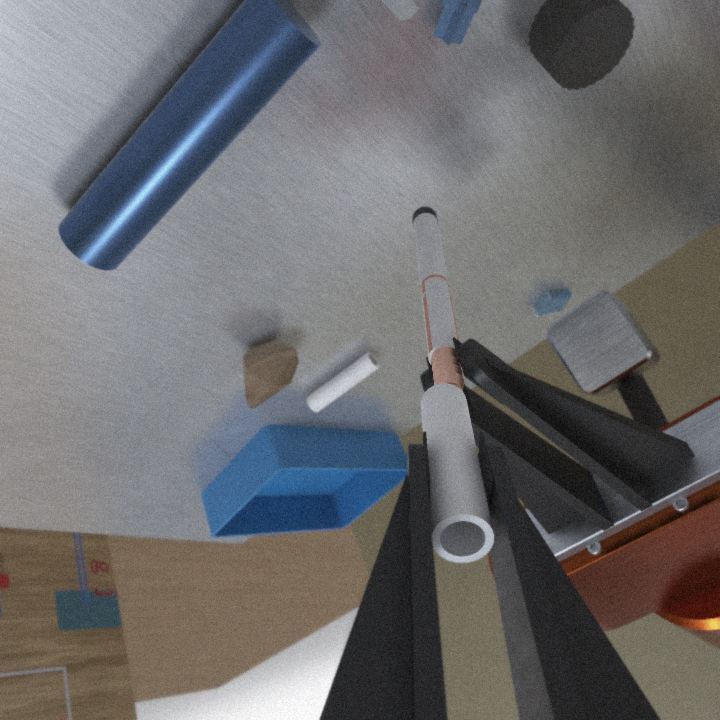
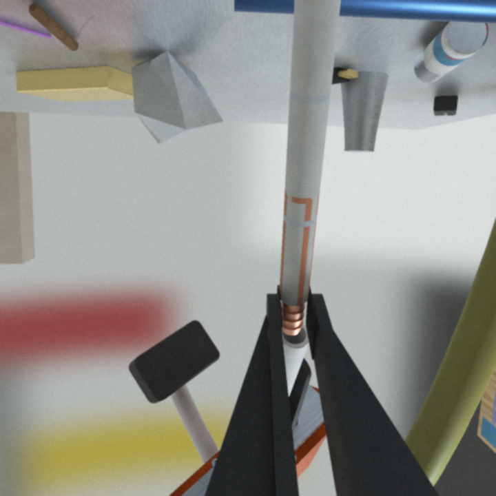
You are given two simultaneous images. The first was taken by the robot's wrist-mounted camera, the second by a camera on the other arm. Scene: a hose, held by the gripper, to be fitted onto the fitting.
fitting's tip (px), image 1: (450, 391)
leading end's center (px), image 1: (443, 402)
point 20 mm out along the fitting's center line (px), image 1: (458, 444)
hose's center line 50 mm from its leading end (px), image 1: (462, 534)
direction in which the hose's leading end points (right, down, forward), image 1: [0.04, -0.44, 0.90]
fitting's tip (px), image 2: (290, 328)
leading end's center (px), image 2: (294, 333)
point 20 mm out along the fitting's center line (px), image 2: (288, 364)
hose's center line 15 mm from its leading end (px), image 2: (287, 355)
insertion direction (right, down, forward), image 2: [0.00, -0.79, -0.62]
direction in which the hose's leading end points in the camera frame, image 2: [0.10, -0.69, -0.72]
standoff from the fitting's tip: 4.5 mm
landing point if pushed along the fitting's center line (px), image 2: (294, 324)
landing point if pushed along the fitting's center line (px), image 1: (442, 391)
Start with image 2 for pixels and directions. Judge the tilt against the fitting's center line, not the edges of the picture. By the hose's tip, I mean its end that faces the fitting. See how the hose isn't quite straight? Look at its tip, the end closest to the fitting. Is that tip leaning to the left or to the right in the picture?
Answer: Right
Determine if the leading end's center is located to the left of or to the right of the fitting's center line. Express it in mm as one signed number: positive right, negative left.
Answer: 1.3
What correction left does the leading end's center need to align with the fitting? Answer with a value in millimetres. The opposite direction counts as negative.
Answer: 1.3
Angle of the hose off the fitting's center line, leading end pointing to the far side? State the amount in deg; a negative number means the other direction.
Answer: -7
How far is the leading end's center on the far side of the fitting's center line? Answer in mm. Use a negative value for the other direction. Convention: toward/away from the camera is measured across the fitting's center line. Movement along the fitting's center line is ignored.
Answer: 1.7
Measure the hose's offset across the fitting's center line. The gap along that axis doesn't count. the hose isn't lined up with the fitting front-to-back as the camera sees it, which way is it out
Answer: back, away from the camera
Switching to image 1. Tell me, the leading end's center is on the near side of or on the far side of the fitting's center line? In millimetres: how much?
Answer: near side, 0.4 mm
